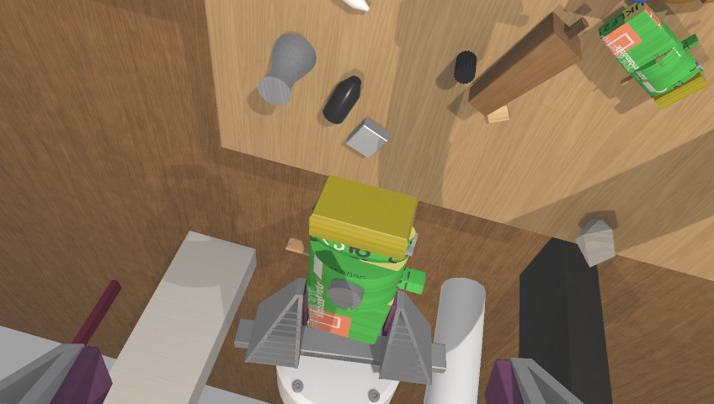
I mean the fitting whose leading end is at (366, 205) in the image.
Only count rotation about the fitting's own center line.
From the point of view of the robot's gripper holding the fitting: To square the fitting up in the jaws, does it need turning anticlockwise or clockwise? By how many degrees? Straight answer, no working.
10° clockwise
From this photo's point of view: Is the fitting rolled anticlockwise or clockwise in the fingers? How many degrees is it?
10° clockwise
